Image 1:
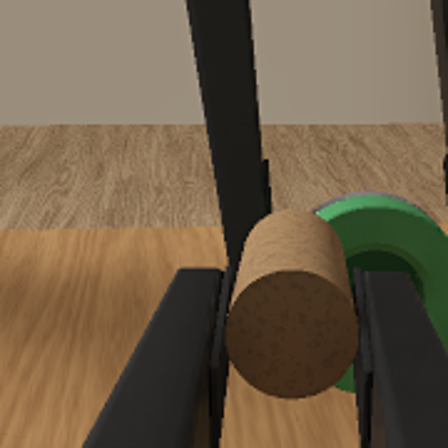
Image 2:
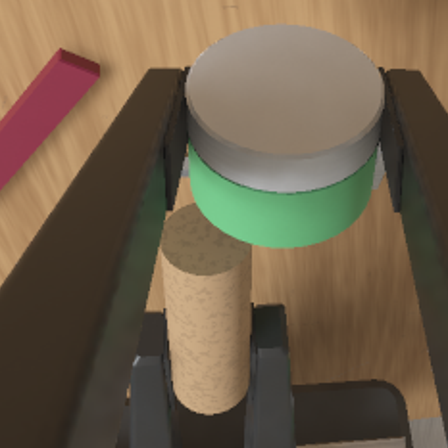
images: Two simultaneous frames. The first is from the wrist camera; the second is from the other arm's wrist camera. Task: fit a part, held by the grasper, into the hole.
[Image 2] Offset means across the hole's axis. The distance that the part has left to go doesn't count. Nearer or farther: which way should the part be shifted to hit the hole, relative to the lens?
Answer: Farther
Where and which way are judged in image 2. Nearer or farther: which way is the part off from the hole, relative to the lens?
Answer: Nearer
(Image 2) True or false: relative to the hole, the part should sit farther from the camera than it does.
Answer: True
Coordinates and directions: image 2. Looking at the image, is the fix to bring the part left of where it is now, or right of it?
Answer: The fix is to bring it right.
